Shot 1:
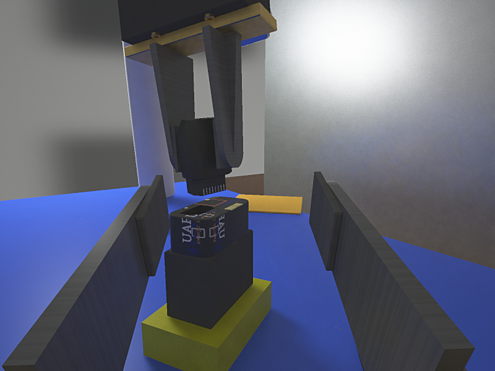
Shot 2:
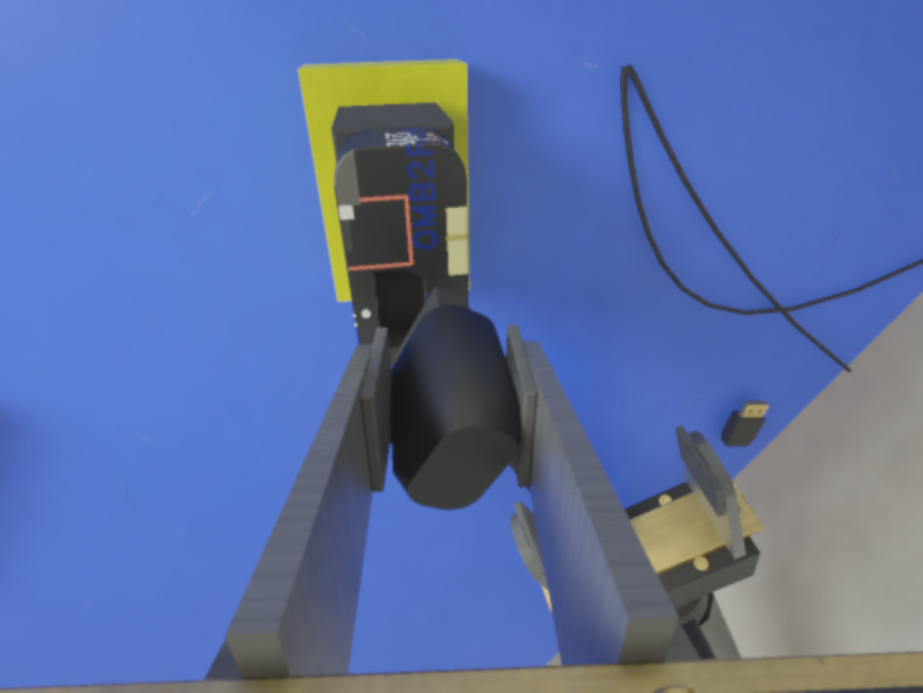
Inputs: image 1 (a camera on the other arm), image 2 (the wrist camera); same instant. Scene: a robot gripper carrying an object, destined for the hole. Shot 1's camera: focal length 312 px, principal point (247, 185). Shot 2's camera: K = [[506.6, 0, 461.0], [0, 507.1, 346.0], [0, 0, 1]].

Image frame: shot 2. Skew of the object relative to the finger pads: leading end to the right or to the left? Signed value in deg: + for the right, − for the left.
-6
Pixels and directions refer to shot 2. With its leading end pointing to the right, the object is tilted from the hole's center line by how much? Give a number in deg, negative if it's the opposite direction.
2
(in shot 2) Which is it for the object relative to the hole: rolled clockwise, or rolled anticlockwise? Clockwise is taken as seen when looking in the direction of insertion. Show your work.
Across its leading end, its midline runs from (413, 322) to (459, 339)
Matched to the hole, that would run from (411, 333) to (462, 328)
So it's rolled about 30° clockwise
Answer: Clockwise
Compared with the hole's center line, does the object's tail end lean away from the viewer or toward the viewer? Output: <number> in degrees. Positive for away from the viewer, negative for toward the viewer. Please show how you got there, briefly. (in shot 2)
Leading end at (436, 331)
30 mm back along its center line: (453, 424)
If it were straight, that would be at (455, 412)
The difference has a component of 12.1 px away from the viewer
At about 4.07 px/mm, that's 12.1 / 4.07 = 3.0 mm
Its tail end leans asin(3.0 / 30) = 6° that way, so its leading end points toward the viewer
Answer: 6
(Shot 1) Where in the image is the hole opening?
(198, 210)
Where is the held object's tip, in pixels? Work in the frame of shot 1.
(209, 191)
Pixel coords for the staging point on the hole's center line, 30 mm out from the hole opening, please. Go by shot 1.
(197, 159)
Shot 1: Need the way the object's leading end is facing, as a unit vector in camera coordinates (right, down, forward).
[0.06, 0.96, 0.26]
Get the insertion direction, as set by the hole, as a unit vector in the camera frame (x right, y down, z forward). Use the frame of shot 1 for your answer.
[0.00, 0.98, 0.18]
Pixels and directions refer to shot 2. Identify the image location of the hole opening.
(402, 310)
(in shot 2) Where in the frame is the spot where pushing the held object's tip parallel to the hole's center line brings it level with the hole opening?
(431, 307)
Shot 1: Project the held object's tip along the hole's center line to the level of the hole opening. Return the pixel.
(209, 211)
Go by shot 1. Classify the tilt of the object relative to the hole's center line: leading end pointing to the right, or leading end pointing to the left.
Right
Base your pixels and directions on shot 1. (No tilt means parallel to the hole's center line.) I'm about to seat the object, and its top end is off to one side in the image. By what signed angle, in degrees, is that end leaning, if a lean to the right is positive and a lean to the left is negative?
-4°
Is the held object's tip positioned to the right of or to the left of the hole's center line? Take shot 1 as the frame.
Right
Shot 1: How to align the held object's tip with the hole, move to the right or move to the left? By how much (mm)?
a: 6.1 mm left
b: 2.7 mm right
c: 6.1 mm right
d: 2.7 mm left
a
